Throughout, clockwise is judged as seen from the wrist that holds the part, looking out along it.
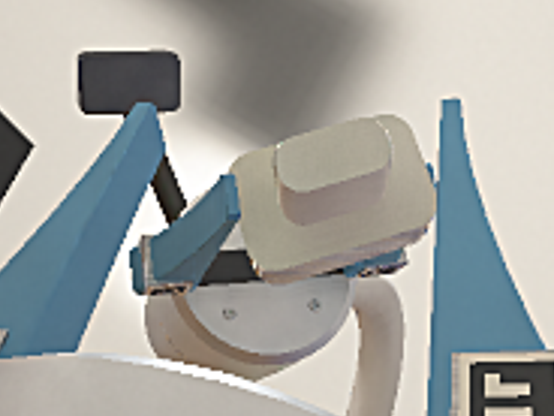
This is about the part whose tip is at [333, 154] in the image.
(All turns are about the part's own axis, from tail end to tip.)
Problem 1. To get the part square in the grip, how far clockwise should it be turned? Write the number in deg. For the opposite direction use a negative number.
-8.3

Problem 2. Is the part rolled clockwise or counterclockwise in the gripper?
Clockwise
